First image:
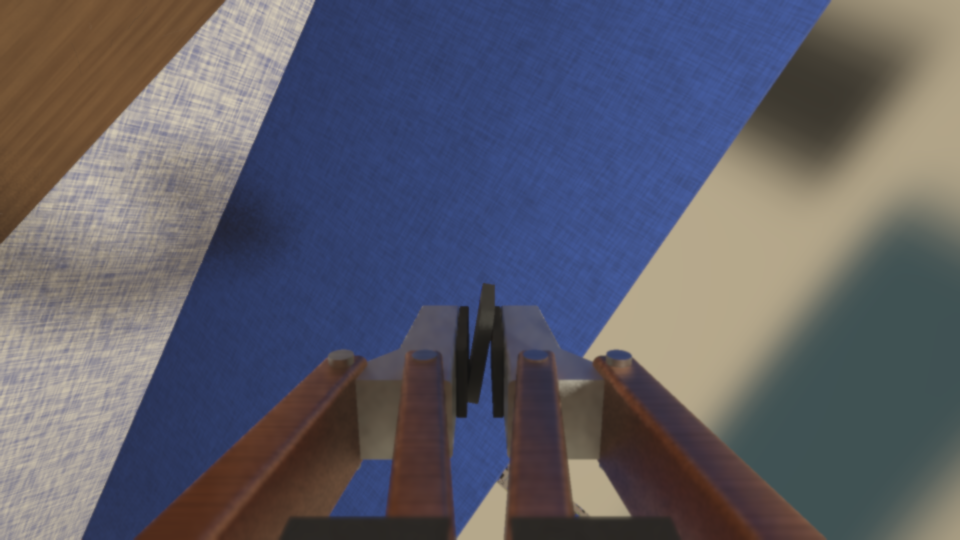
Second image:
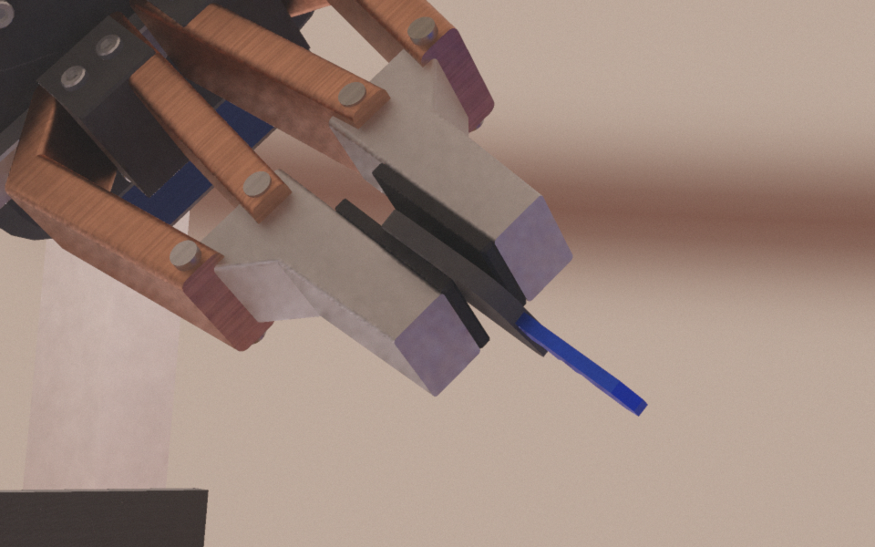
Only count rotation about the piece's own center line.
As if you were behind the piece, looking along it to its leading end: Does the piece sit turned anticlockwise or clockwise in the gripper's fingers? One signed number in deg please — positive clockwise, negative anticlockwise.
9

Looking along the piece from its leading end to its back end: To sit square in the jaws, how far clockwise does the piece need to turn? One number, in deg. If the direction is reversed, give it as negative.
9

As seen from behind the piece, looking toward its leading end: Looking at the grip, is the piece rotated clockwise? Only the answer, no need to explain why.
Yes
